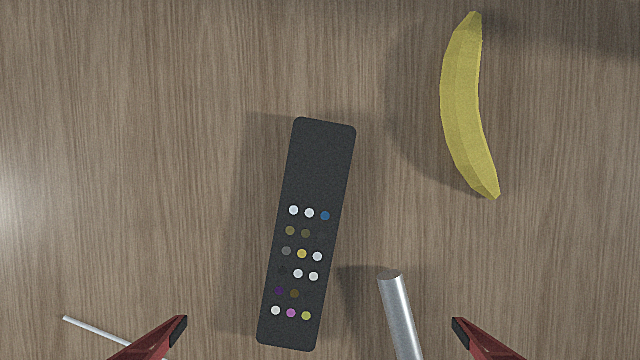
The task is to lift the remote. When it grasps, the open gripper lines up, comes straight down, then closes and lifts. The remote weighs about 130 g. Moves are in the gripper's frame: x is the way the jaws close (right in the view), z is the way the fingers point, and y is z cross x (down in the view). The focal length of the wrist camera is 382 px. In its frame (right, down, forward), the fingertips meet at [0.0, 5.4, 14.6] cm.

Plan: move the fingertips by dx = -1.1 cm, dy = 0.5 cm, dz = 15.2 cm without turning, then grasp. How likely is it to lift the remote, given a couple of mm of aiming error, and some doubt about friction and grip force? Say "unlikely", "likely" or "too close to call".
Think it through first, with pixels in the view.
Open fingertips: [241, 234] and [370, 235]
Their height above the table: 1.1 cm
Way in: clear.
The fingers overlap it by 0.9 cm from their tips.
Width at the pads: 4.8 cm
Once gripped, the pads press on it about 10° from head-on.
Weight: about 130 g
Center of mass: [305, 235], 0.4 cm horizontally from the middle of where it's gripped
The pads can hold that.
Answer: likely
